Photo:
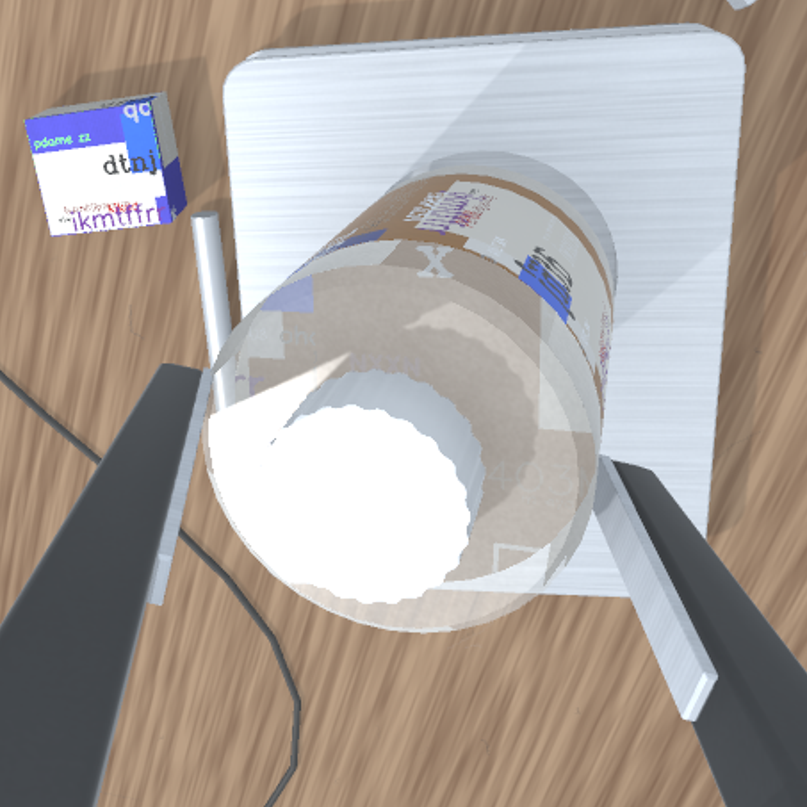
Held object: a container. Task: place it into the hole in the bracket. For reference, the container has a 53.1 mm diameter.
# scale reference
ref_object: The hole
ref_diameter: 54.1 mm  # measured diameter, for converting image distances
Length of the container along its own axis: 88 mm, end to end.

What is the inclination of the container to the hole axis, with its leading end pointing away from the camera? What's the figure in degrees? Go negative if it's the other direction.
4
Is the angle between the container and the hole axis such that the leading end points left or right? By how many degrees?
Right, 10°
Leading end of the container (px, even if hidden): [471, 297]
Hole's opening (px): [480, 279]
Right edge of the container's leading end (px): [603, 293]
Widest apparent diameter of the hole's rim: 267 px
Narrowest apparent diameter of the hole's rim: 245 px
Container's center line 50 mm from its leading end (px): [421, 390]
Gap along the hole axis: 12.6 mm
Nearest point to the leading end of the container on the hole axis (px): [482, 300]
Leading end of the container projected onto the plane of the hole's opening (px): [470, 276]
